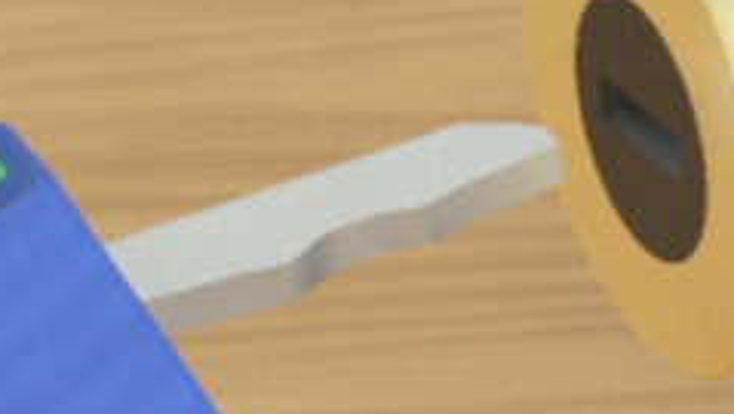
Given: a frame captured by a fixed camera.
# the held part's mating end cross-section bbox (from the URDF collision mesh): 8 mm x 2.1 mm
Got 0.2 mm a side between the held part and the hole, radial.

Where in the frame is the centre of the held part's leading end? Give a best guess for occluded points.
(552, 153)
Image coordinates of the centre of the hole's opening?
(640, 127)
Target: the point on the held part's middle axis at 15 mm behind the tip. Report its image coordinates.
(267, 251)
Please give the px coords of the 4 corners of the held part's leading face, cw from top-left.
(539, 125), (559, 142), (566, 181), (546, 163)
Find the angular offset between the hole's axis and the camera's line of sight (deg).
67
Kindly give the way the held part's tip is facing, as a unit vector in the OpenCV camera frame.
[0.87, -0.28, 0.41]
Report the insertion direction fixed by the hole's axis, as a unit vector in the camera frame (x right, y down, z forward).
[0.85, -0.23, 0.47]
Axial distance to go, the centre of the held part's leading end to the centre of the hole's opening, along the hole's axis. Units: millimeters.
4.8 mm
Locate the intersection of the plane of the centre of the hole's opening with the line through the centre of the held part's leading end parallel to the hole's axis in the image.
(639, 127)
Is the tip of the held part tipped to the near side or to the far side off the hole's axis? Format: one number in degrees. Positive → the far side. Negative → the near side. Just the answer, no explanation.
-4
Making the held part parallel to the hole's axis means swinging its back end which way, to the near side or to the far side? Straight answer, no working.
Near side
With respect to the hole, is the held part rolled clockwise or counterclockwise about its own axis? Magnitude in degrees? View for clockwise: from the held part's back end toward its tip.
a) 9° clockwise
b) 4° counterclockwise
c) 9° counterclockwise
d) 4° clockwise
b
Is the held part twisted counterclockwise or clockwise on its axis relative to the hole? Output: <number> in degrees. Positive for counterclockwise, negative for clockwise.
4
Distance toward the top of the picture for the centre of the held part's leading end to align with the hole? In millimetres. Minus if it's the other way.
0.0
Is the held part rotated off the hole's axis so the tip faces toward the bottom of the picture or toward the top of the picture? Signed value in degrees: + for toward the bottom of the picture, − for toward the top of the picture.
-3
